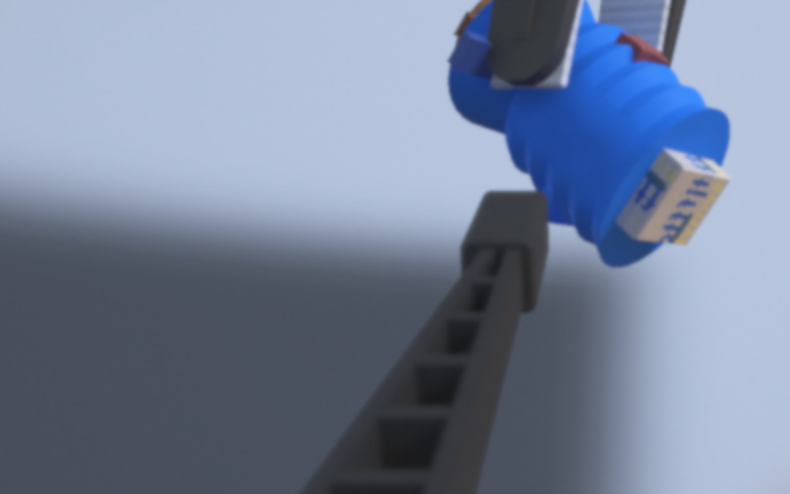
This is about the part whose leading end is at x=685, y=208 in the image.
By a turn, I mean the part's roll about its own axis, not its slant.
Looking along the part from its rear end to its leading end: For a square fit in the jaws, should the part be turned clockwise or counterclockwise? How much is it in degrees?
Counterclockwise, 8 degrees
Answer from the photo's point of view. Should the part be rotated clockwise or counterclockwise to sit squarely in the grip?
Clockwise
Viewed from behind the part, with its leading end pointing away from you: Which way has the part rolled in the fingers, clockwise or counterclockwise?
Clockwise
